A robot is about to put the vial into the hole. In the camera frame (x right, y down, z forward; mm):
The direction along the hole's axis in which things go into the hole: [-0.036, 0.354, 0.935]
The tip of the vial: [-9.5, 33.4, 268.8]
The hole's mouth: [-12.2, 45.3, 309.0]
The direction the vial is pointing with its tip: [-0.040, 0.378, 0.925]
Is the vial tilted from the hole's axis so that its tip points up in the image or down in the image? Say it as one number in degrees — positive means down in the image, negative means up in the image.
+1.5
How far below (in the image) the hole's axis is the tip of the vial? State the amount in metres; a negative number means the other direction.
+0.0031
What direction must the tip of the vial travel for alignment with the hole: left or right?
Left
